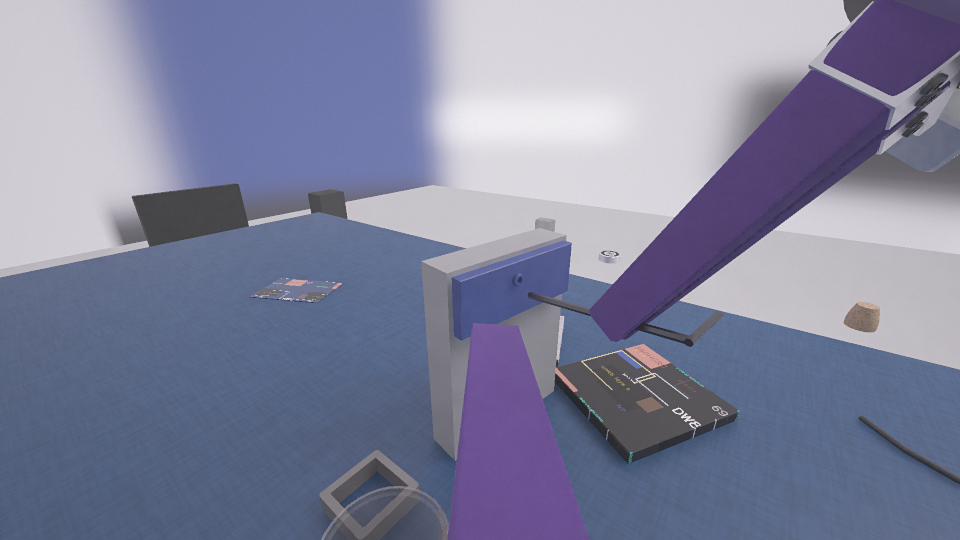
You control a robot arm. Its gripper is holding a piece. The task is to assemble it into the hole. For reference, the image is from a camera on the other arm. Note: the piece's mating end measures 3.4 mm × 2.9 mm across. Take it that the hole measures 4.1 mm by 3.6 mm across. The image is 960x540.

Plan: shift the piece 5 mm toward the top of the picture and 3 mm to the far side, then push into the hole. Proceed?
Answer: No. Swing the piece's rear end 6° toward the bottom of the picture and 4° to the far side, pivoting on its tip. Then make that move, and push it straight in.
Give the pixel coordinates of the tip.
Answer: [529, 294]
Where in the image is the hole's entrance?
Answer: [519, 280]
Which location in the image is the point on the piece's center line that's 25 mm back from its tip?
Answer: [570, 306]
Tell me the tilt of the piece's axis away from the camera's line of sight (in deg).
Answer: 50
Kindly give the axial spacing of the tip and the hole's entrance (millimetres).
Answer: 12
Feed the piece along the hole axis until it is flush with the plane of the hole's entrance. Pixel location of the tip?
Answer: [512, 287]
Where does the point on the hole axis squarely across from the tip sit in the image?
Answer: [536, 287]
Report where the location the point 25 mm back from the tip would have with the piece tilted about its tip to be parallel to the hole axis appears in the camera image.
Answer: [570, 312]
